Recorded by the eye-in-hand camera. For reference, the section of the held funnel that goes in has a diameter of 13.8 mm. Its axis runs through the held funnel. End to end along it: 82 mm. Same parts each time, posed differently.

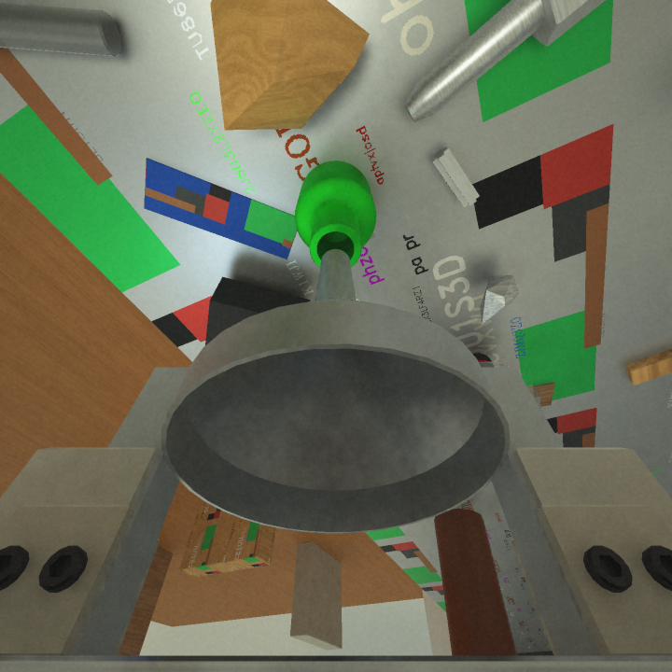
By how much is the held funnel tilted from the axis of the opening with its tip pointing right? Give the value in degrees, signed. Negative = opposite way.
0

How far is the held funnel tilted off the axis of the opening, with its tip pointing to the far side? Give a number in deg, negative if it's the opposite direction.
0

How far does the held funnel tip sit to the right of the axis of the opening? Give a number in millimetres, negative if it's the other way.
0.0
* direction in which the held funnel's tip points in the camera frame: [0.00, -0.62, 0.79]

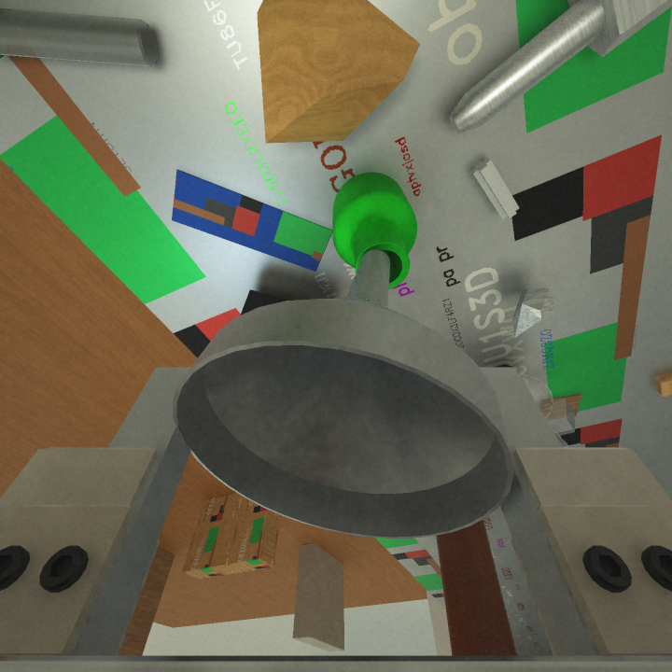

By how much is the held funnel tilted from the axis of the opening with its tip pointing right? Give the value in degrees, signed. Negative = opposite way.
11

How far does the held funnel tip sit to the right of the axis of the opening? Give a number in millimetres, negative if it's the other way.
-2.2
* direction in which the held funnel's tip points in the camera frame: [0.20, -0.61, 0.77]

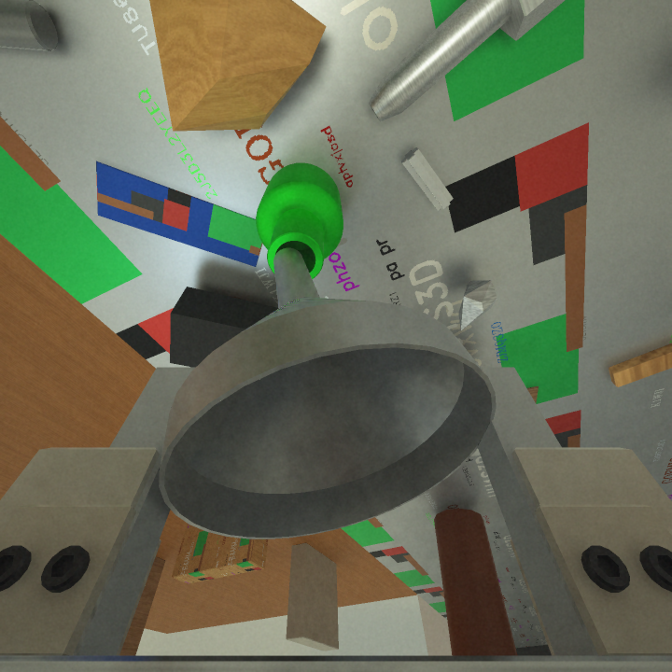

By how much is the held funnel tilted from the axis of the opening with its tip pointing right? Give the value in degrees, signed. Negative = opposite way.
-12

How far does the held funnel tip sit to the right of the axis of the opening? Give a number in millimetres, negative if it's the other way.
-2.5
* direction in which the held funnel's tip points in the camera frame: [-0.23, -0.62, 0.75]

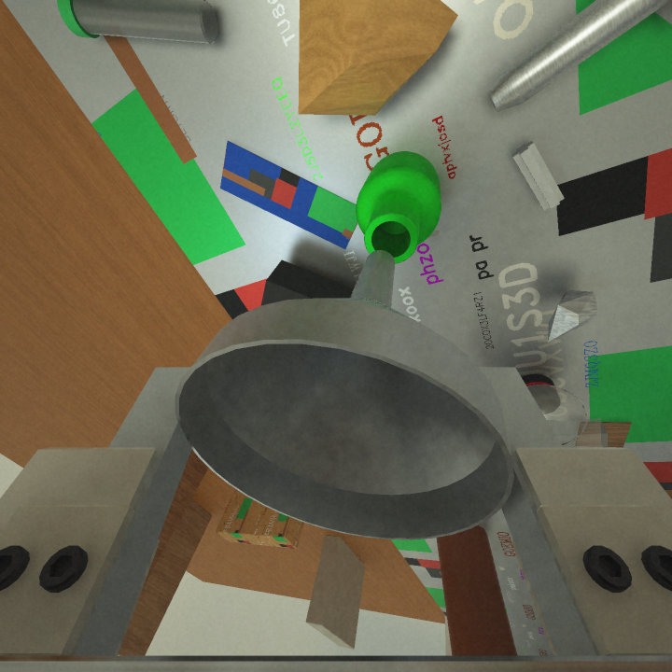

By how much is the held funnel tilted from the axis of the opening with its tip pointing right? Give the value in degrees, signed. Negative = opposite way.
0

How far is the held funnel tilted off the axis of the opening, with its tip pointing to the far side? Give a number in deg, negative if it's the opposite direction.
0

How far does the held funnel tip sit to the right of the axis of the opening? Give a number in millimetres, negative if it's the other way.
-1.8
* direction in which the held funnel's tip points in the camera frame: [0.22, -0.61, 0.76]

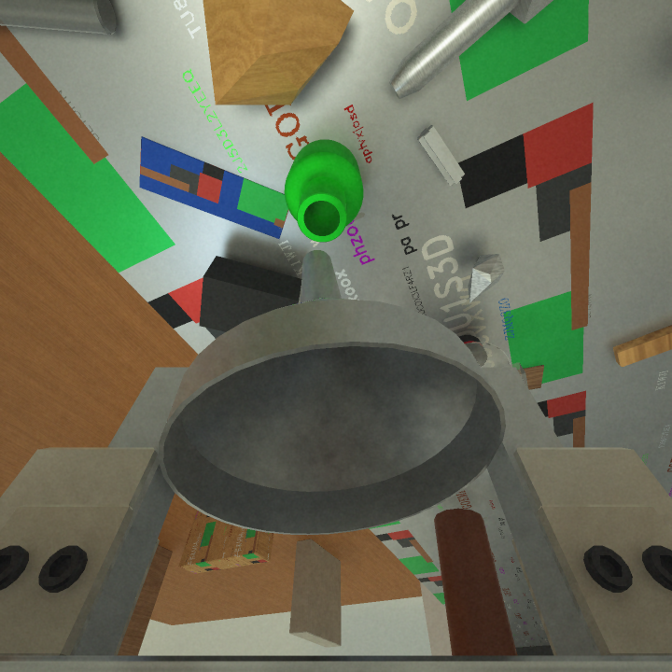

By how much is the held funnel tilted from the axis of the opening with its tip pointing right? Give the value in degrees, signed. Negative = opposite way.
-5

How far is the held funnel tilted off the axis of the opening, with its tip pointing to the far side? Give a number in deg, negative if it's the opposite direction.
1

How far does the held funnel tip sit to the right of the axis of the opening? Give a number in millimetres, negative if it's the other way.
-0.3
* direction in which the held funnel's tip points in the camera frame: [-0.09, -0.61, 0.78]

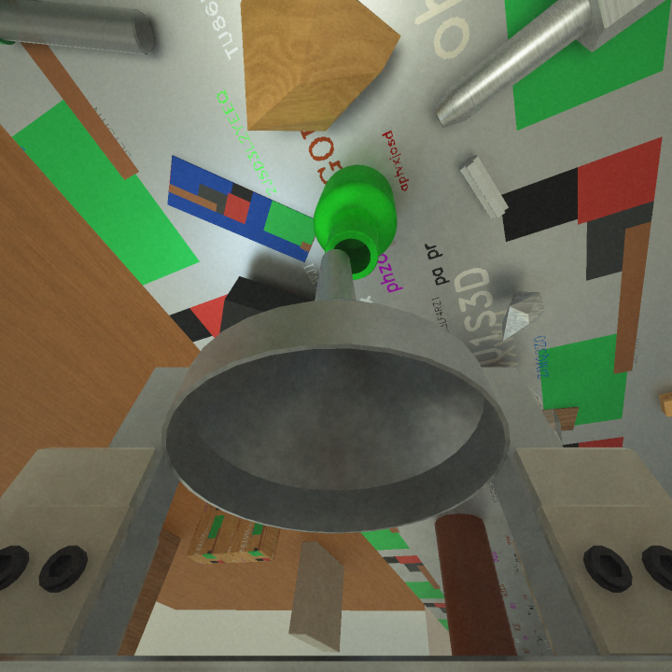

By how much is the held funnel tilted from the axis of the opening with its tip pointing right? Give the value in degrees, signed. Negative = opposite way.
-5

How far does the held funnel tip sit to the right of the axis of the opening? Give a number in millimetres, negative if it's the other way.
-5.7
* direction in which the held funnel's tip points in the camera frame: [0.00, -0.62, 0.79]

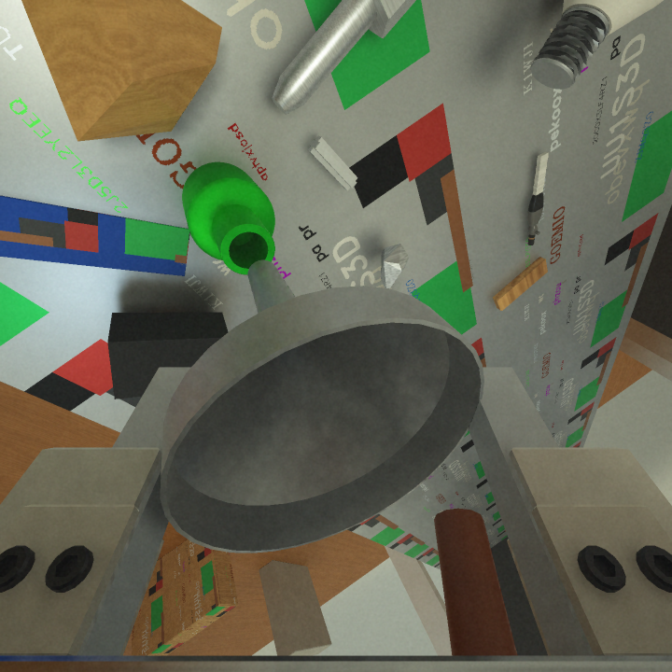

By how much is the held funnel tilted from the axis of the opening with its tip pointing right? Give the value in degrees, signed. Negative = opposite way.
2

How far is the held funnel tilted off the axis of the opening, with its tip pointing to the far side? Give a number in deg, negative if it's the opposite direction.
3

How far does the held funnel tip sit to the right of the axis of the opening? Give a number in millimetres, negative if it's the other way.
0.4
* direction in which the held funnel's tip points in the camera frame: [-0.36, -0.54, 0.76]

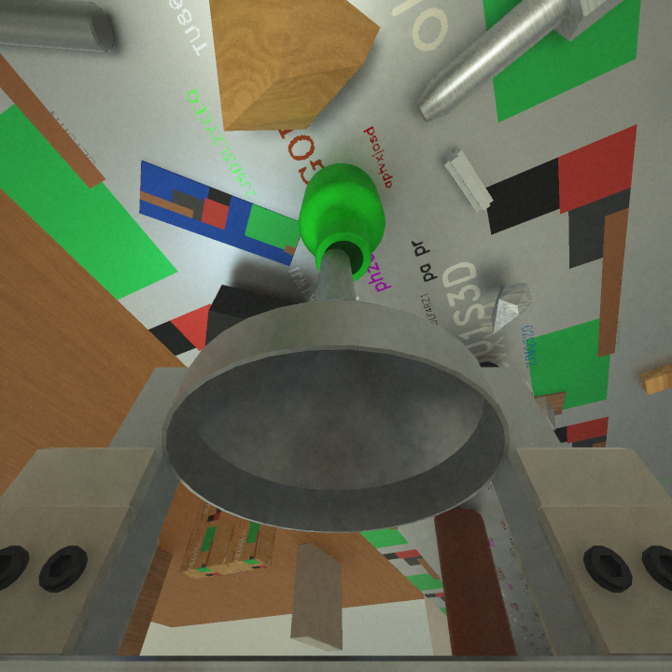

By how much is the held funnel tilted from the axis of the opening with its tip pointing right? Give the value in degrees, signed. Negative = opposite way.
0

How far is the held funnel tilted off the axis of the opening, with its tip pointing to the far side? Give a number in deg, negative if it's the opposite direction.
0

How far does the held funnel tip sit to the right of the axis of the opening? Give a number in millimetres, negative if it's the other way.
-3.0
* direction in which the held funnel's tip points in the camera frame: [0.00, -0.62, 0.78]
